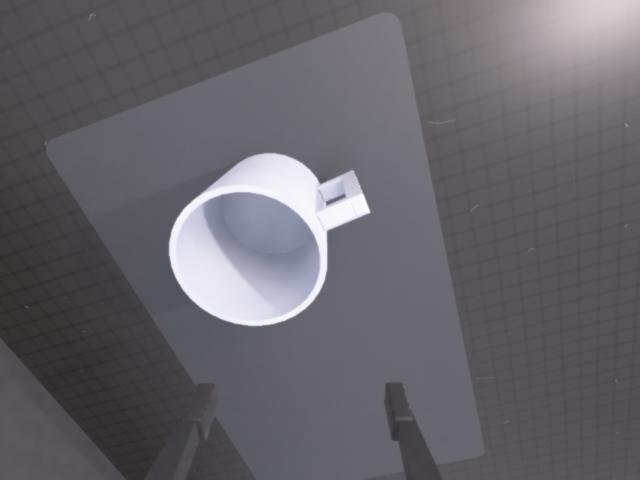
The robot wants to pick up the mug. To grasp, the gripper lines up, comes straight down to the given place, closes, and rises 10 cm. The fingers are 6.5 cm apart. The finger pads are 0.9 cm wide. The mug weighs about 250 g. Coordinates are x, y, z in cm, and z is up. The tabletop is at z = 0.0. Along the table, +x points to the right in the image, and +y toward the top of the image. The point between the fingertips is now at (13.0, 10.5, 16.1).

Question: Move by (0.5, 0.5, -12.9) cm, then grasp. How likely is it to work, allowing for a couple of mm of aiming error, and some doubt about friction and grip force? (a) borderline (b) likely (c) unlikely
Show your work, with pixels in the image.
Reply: Open fingertips: (274, 243) and (362, 242)
Their height above the table: 3.2 cm
Way in: clear.
The fingers overlap it by 6.2 cm from their tips.
Width at the pads: 0.8 cm
Once gripped, the pads press on it head-on.
Weight: about 250 g
Center of mass: (272, 222), 3.7 cm horizontally from the middle of where it's gripped
The pads can hold that.
Answer: b
